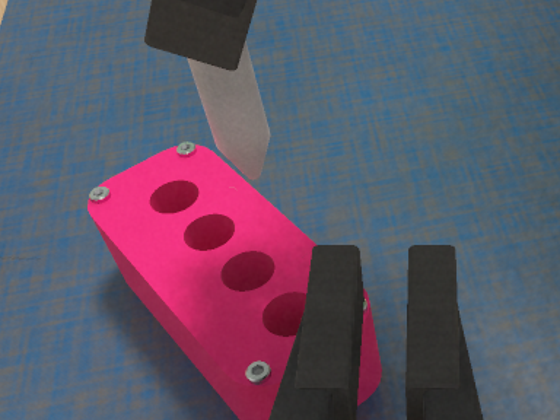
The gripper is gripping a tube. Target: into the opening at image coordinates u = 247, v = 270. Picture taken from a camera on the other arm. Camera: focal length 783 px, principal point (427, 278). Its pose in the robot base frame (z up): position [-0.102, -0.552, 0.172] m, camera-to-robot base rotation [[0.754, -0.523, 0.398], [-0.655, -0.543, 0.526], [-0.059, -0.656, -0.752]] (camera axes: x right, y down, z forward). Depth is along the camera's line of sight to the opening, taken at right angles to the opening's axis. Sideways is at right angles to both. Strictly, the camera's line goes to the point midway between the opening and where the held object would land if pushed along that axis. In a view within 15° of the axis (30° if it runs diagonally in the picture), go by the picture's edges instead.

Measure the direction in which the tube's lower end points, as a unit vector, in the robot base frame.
[0.00, 0.00, -1.00]

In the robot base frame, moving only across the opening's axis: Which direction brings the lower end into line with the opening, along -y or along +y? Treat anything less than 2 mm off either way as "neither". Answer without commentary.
-y

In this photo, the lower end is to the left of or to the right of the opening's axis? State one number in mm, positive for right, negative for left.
+9

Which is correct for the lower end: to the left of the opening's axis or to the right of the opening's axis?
Right

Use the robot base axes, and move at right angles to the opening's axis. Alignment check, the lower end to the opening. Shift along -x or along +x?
-x

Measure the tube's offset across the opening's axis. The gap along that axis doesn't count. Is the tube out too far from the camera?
Yes

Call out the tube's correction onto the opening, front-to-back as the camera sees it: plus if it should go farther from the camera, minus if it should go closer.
-10 mm

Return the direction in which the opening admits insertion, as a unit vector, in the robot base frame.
[0.00, 0.00, -1.00]

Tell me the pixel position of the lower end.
(254, 175)

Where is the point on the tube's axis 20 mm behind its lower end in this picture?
(233, 107)

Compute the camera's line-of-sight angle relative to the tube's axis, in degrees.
50.8°

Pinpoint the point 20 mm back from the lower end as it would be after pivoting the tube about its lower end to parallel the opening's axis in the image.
(233, 107)

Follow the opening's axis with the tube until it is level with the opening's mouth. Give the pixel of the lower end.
(271, 233)
